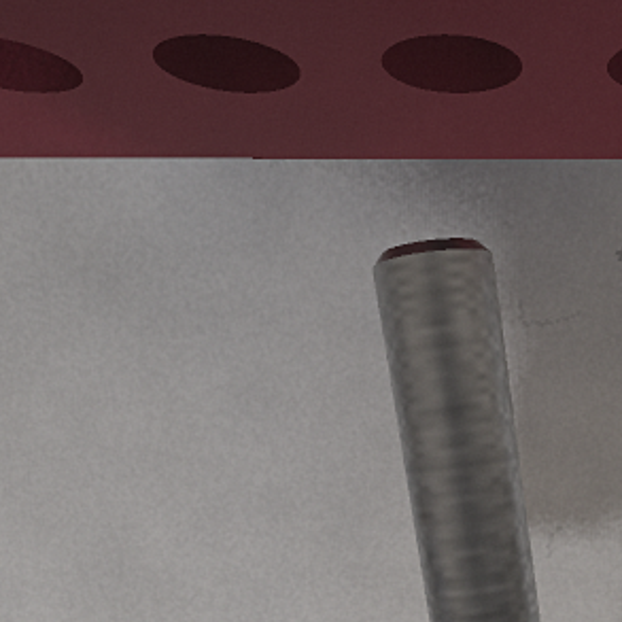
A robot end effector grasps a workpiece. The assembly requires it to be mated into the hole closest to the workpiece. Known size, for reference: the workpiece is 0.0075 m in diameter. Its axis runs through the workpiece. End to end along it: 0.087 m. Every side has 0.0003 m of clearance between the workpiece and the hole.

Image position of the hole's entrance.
[452, 66]
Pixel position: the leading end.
[430, 248]
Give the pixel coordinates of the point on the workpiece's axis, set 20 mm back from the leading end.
[477, 564]
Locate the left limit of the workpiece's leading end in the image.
[382, 254]
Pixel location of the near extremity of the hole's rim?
[452, 34]
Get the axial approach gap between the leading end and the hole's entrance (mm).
9.4 mm
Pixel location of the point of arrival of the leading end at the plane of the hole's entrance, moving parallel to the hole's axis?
[427, 81]
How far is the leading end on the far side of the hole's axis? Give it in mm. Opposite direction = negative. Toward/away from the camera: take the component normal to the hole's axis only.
+2.4
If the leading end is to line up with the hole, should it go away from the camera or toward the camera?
toward
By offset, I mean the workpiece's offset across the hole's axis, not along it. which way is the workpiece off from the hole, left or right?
left
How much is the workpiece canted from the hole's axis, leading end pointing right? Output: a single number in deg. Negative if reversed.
-8
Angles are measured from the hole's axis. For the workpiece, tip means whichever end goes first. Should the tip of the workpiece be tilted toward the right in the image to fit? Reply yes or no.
yes
